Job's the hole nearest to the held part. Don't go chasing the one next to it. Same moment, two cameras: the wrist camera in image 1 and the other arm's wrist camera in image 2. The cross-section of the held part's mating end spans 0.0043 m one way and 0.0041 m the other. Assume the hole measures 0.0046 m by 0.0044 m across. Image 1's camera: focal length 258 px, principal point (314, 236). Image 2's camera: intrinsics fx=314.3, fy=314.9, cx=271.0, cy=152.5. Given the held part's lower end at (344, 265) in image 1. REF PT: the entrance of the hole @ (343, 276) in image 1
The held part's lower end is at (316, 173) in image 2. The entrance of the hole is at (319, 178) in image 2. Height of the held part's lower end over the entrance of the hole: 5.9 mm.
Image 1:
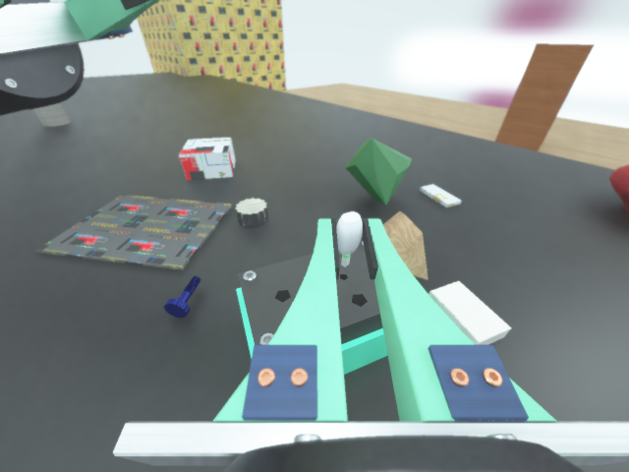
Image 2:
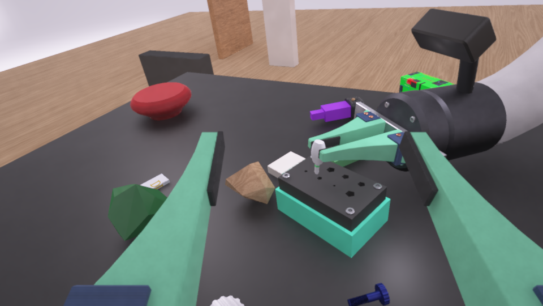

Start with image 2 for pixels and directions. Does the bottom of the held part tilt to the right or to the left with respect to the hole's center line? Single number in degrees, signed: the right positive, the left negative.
-6
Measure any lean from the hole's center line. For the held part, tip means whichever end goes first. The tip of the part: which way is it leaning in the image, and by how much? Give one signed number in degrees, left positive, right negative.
6°
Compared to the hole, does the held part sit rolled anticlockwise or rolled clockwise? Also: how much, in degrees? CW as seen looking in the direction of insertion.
Unclear from this view: somewhere between 27° clockwise and 12° anticlockwise. I'd look again from closer, or from another side.
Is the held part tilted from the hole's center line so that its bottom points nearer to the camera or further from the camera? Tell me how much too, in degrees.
3° nearer
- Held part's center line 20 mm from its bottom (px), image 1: (348, 238)
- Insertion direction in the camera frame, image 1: [0.00, 0.79, 0.61]
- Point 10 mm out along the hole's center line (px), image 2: (319, 169)
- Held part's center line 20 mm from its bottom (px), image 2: (318, 154)
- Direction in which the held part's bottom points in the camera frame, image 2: [0.01, 0.85, 0.52]
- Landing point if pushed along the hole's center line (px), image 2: (316, 178)
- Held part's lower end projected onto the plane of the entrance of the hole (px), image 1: (343, 273)
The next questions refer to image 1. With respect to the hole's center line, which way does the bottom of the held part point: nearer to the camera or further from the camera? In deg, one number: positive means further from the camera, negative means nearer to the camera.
6
